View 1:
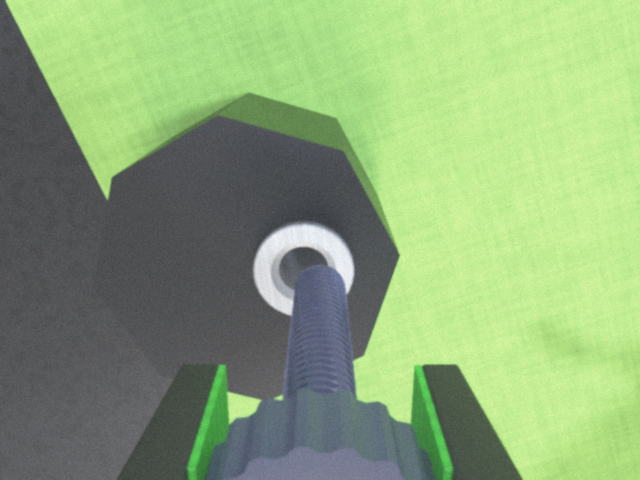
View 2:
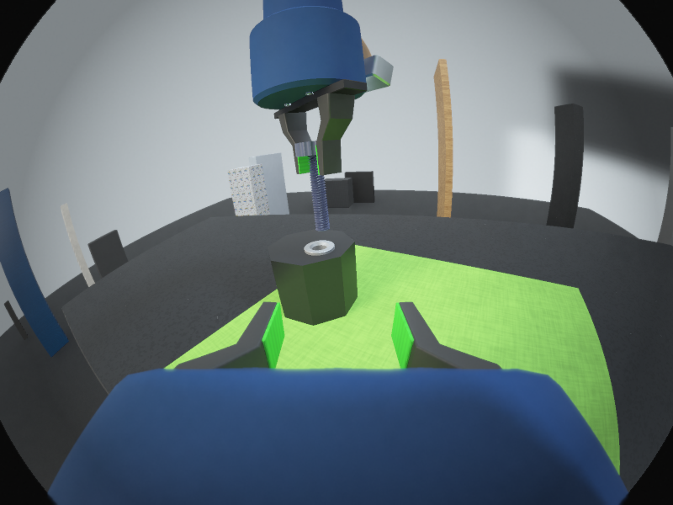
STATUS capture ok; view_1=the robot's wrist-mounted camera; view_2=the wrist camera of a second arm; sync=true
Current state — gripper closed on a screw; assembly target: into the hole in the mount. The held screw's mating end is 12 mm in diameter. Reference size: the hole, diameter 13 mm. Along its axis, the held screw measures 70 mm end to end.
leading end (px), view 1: (319, 287)
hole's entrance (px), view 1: (303, 272)
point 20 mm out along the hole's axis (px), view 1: (301, 307)
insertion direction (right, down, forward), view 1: [0.00, -0.34, 0.94]
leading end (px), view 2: (322, 229)
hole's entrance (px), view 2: (319, 246)
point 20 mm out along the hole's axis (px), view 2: (316, 223)
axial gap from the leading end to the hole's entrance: 15.5 mm
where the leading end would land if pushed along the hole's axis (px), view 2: (324, 246)
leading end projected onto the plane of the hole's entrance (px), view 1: (319, 261)

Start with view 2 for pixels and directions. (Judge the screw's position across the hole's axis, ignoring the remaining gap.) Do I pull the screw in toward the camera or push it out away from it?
Push it out away from the camera, 2.1 mm.

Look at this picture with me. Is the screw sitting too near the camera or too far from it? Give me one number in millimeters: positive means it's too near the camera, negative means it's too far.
+2.1 mm
